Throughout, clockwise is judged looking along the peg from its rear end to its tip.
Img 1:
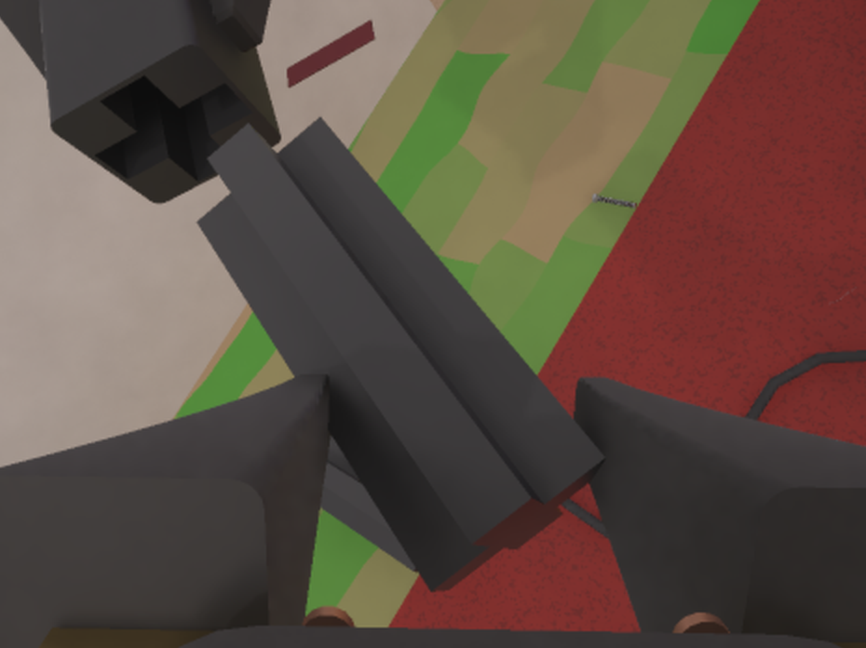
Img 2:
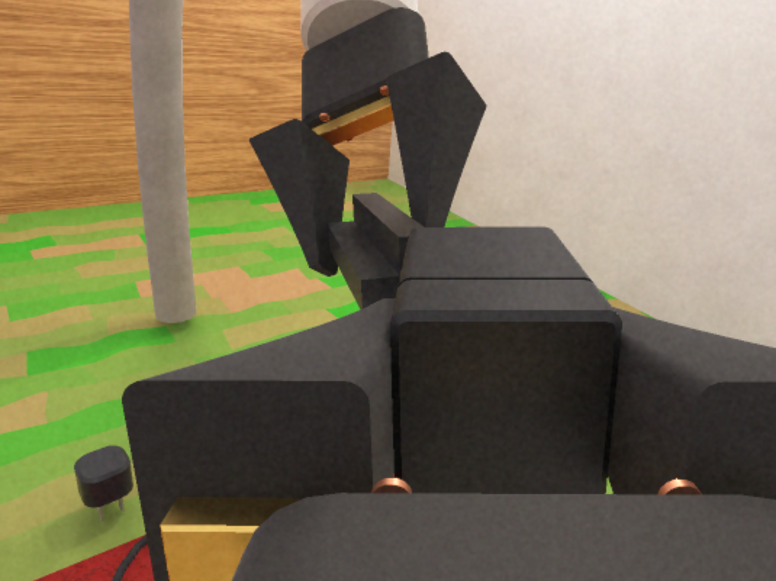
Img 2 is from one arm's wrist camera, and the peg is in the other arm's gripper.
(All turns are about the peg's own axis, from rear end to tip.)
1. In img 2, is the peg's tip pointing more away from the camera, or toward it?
toward

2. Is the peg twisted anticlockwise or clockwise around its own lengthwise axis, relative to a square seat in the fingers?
anticlockwise
